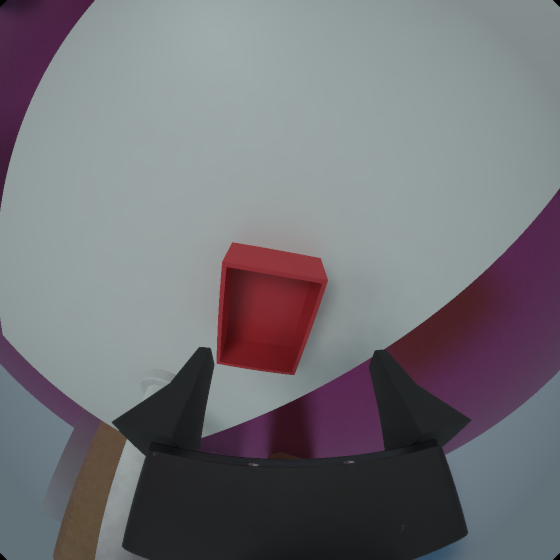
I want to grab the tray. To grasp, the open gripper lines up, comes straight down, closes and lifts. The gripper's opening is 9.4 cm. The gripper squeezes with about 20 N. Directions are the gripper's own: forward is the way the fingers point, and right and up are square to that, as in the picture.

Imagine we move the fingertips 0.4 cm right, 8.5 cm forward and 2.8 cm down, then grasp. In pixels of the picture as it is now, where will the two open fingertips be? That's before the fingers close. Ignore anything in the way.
(241, 309) and (342, 311)

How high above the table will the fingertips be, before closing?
3.7 cm

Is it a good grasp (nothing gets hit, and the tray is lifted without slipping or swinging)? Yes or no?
Yes

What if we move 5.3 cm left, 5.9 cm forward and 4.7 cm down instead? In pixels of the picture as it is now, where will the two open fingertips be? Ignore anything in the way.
(179, 339) and (281, 345)

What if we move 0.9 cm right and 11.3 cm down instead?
(243, 436) and (345, 436)

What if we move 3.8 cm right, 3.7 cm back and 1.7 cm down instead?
(275, 431) and (433, 415)

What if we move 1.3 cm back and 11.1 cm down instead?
(232, 447) and (338, 447)

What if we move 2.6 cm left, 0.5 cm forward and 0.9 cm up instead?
(171, 335) and (330, 343)

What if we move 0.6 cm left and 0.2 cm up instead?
(201, 353) and (362, 356)

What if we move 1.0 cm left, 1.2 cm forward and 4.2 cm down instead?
(212, 380) and (339, 383)

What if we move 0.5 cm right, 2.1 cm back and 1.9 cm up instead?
(207, 362) and (401, 362)
